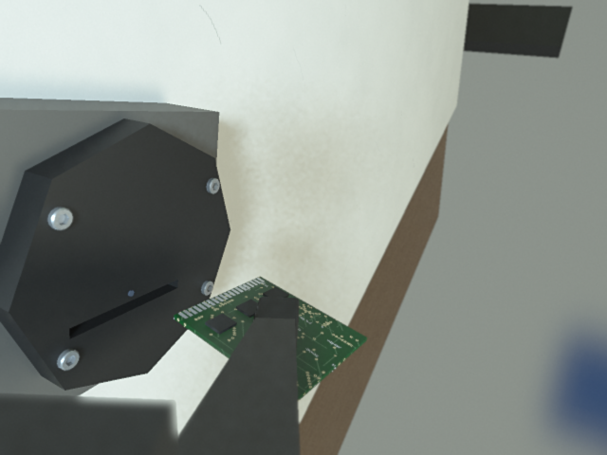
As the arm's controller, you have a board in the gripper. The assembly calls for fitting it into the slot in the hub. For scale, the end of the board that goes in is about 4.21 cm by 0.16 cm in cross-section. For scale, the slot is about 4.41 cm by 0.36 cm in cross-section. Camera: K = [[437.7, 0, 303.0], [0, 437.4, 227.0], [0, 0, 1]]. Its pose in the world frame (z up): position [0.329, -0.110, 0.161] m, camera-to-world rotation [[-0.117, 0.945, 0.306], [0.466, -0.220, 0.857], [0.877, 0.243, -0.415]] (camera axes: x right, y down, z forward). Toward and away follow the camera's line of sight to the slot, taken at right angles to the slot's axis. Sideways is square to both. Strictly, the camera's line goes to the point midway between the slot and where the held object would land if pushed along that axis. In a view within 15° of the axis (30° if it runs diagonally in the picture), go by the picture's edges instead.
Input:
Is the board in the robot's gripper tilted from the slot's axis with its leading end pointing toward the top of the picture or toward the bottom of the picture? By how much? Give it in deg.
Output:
Up, 9.4°

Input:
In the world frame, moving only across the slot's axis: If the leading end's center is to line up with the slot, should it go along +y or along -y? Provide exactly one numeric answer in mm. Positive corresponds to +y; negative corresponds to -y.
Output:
-23.7

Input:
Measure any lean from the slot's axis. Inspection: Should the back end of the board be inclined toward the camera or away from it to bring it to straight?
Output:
The back end should be inclined 2.2° away from the camera.

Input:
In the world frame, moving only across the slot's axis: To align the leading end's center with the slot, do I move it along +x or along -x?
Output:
+x

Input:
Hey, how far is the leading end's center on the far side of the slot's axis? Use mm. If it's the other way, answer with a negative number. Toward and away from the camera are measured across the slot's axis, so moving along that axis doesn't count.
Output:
18.6

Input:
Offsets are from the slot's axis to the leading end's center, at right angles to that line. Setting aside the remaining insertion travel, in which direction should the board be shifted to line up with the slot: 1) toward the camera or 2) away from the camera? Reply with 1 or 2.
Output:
1

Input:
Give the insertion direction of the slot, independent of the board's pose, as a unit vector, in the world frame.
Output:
[0.00, 0.00, -1.00]

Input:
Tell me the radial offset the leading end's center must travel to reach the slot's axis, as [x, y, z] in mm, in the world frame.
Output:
[1.0, -23.7, 0.0]

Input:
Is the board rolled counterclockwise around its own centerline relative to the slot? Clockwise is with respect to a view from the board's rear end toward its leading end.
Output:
Yes

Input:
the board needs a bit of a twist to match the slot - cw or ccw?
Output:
cw
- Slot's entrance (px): (130, 305)
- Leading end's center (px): (221, 295)
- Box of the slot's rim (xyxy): [69, 279, 178, 339]
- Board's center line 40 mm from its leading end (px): (309, 351)
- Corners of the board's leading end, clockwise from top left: (174, 314), (259, 276), (258, 279), (173, 318)
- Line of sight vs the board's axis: 56.0°
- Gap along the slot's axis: 18.8 mm
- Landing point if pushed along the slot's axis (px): (181, 279)
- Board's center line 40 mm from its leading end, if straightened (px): (320, 333)
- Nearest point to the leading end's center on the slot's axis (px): (173, 324)
